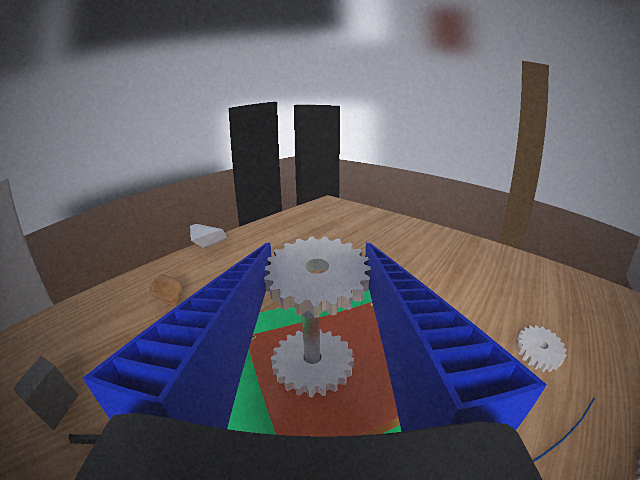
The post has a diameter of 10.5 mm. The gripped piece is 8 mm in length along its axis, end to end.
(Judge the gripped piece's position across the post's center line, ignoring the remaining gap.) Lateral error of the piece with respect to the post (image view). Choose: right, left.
Right

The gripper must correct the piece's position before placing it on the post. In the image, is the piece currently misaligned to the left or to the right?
To the right

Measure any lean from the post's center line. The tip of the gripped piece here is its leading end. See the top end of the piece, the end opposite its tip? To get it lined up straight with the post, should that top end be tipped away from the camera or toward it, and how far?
Away from the camera, 7.8 degrees.

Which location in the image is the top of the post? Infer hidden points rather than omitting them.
(310, 312)

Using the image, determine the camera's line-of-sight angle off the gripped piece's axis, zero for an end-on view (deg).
48.6°

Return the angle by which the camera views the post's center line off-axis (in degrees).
49.2°

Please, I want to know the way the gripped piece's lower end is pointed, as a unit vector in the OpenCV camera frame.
[0.01, 0.84, 0.55]

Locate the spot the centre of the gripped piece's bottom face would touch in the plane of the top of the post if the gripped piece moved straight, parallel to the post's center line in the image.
(318, 312)

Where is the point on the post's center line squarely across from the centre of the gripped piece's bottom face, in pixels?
(308, 277)
